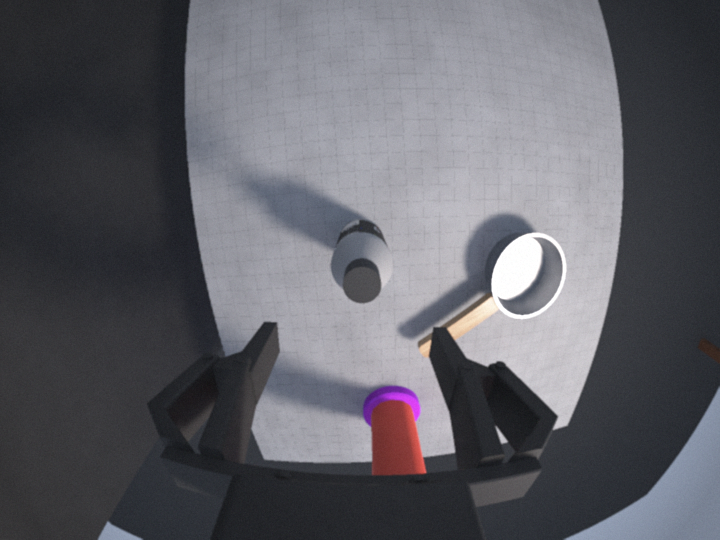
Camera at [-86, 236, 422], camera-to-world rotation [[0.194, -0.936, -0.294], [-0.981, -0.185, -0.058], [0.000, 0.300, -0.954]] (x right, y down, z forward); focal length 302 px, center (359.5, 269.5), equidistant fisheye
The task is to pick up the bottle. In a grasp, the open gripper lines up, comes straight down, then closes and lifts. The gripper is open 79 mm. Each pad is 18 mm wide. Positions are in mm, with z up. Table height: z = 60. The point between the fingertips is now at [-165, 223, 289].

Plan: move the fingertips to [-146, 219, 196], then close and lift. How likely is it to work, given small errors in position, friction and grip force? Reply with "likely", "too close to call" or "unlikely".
too close to call
